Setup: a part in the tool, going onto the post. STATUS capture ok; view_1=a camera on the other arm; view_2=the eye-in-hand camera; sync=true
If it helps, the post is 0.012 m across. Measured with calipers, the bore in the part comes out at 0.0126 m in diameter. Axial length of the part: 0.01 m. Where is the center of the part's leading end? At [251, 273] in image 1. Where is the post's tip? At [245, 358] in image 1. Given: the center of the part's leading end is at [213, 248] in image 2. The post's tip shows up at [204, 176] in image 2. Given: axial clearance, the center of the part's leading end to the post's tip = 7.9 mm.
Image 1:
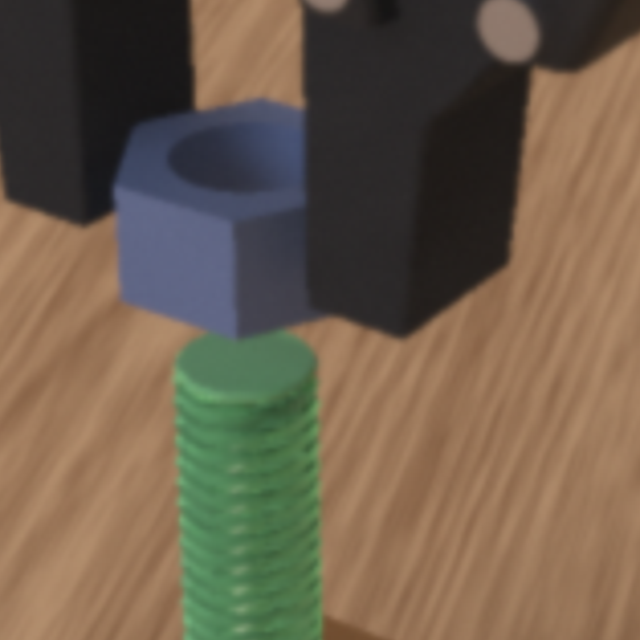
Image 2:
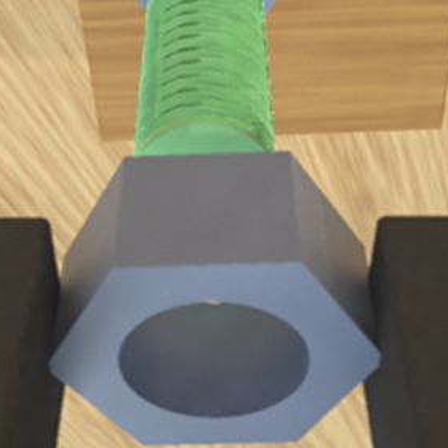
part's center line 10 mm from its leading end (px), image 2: [213, 361]
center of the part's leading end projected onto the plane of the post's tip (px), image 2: [212, 175]
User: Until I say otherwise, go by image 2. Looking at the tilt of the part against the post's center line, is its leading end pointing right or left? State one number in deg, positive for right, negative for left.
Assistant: 0
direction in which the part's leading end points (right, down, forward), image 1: [0.01, 0.92, 0.39]
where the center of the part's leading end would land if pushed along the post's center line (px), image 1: [253, 360]
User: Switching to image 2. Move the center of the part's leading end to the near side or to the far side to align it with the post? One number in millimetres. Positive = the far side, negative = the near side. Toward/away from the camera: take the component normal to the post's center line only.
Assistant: +0.2
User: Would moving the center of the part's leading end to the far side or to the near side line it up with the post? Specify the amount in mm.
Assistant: far side, 0.2 mm
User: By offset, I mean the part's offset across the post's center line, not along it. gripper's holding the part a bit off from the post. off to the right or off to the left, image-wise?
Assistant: to the right
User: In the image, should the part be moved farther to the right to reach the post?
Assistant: No
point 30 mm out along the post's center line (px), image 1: [235, 14]
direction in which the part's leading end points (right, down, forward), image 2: [0.01, -0.64, 0.77]
